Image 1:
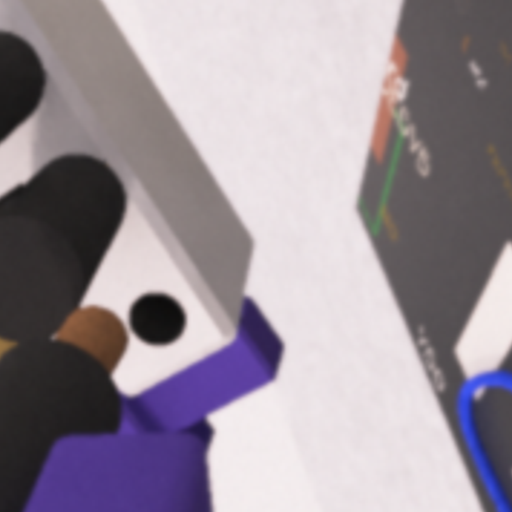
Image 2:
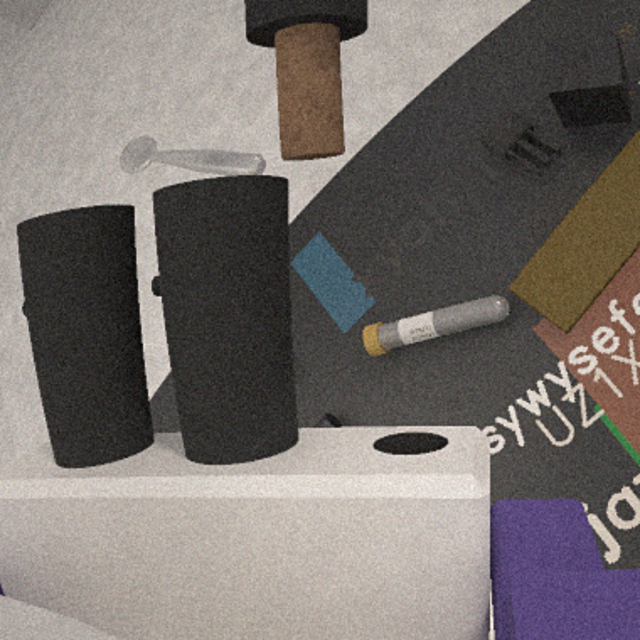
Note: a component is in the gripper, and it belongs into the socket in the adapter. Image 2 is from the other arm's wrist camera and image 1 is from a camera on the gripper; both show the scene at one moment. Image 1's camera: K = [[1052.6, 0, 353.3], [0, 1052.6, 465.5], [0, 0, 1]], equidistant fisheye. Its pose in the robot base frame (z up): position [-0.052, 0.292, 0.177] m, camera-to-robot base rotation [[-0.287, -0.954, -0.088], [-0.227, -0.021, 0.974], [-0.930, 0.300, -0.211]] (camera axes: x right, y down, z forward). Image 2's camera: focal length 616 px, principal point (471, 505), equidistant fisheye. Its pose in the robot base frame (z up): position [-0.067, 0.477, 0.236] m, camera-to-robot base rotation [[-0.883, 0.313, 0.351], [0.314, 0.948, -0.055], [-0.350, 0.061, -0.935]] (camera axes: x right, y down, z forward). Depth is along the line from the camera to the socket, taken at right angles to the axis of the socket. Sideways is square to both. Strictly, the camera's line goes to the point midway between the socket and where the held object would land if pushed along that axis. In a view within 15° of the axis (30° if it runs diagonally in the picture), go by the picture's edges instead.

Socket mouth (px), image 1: (157, 319)
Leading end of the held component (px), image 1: (97, 334)
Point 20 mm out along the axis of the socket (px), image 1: (136, 373)
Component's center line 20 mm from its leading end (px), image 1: (47, 412)
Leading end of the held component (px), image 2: (313, 156)
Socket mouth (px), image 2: (410, 442)
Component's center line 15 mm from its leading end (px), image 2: (307, 51)
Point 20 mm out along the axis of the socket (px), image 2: (405, 286)
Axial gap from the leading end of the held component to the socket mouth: 37.9 mm
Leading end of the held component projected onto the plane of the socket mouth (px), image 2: (327, 430)
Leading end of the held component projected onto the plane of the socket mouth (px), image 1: (146, 237)
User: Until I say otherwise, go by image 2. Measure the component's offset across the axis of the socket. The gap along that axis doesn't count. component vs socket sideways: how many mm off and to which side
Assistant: 11.1 mm, left
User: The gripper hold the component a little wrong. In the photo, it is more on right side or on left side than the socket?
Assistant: Left side
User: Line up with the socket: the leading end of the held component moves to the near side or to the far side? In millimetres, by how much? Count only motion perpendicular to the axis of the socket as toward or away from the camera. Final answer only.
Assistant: Near side, 8.6 mm
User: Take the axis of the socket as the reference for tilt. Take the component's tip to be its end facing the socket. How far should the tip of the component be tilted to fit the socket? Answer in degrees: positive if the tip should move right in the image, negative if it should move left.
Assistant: -2.3°
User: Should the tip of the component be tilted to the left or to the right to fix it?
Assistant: The tip should be tilted to the left.
